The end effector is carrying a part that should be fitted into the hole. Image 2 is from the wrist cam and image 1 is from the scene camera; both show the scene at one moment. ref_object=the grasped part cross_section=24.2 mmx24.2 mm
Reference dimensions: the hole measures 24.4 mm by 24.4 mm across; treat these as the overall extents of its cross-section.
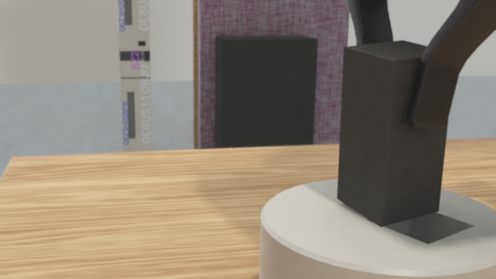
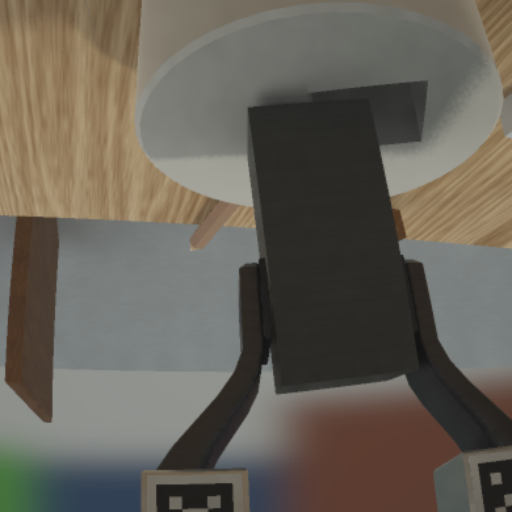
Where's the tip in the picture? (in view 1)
(386, 205)

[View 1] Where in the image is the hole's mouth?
(419, 222)

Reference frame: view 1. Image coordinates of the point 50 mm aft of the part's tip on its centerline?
(397, 60)

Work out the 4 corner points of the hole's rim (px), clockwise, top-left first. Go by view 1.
(366, 219), (412, 204), (474, 225), (428, 244)

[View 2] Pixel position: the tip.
(303, 131)

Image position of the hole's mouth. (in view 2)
(369, 118)

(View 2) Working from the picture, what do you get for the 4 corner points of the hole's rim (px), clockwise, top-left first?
(307, 93), (428, 80), (421, 141), (318, 152)

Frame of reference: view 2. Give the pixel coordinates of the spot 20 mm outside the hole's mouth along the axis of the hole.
(382, 202)

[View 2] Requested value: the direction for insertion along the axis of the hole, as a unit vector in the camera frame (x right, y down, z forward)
[-0.04, -0.96, 0.29]

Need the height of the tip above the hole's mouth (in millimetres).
2 mm

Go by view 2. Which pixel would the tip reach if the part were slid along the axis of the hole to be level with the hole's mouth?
(303, 124)

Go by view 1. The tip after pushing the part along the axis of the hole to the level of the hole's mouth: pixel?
(386, 209)

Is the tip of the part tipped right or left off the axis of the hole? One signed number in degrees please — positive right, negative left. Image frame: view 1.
0

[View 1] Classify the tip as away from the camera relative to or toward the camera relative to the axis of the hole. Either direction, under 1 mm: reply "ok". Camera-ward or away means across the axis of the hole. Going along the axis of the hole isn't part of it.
Away

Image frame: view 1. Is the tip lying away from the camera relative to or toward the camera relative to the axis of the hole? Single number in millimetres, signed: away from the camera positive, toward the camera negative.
9

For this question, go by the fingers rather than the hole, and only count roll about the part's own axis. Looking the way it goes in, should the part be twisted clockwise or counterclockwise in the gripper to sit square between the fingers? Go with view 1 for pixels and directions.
It should be twisted clockwise in the gripper.

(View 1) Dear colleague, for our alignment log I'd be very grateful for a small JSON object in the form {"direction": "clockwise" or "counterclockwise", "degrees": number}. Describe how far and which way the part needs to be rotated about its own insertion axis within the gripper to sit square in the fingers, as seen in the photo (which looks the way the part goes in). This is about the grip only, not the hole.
{"direction": "clockwise", "degrees": 2}

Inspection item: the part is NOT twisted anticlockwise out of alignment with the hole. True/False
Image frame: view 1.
True

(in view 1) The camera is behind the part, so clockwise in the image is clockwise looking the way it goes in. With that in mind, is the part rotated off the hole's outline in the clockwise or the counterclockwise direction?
It's rotated off in the clockwise direction.

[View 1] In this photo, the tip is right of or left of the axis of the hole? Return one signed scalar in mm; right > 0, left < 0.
-11

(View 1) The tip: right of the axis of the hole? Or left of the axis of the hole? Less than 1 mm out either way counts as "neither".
Left

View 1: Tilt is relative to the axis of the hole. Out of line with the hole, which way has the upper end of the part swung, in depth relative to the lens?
Toward the lens

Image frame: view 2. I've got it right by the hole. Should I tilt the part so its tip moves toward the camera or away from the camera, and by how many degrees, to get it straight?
Tip away from the camera, 4°

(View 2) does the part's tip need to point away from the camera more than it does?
yes
